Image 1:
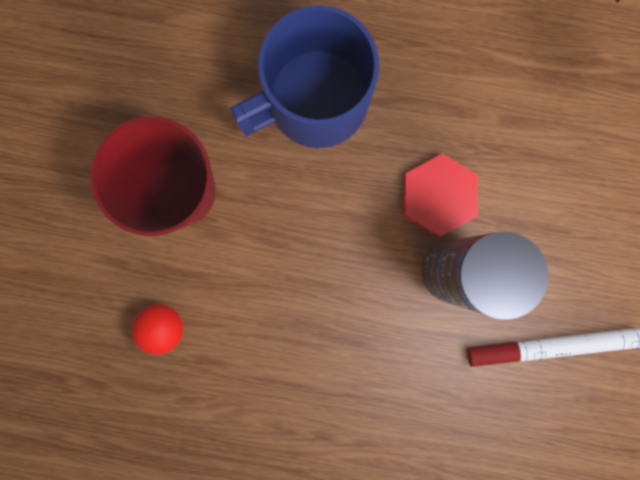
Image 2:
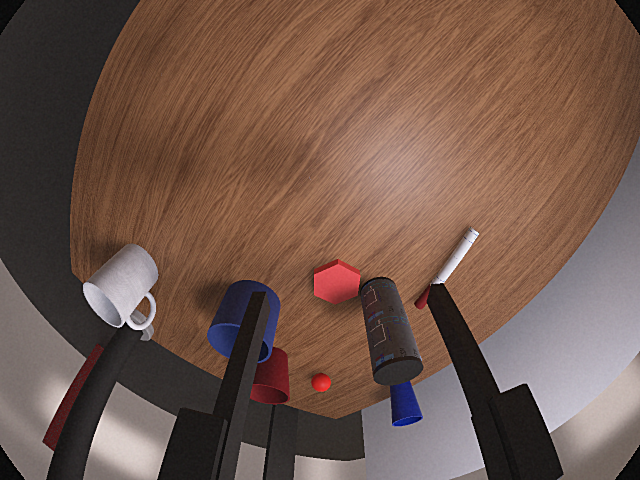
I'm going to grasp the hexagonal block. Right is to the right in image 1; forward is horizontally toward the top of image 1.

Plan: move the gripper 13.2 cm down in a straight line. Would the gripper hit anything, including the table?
No.
